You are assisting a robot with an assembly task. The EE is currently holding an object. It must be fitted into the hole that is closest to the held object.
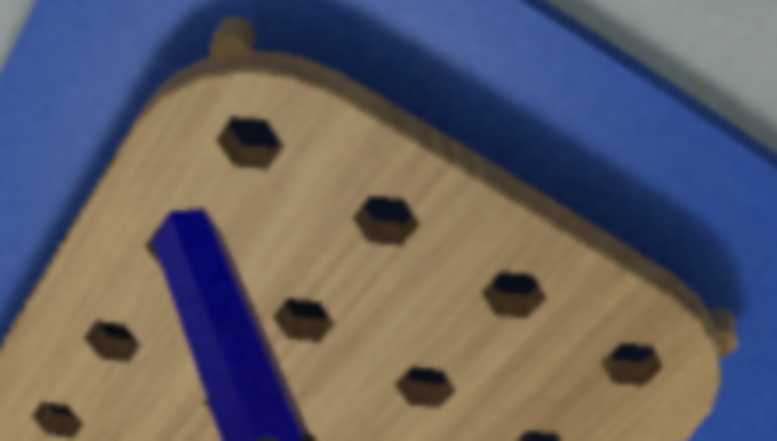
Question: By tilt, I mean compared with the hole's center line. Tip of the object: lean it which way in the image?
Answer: Right

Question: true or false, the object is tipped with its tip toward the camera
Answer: false

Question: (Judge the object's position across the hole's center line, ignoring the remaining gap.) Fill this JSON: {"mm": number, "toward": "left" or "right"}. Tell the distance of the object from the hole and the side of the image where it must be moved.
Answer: {"mm": 3, "toward": "right"}

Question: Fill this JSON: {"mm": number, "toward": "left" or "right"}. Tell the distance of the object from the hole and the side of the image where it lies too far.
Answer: {"mm": 3, "toward": "left"}

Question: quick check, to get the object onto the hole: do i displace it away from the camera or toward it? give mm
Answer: away from the camera, 1 mm
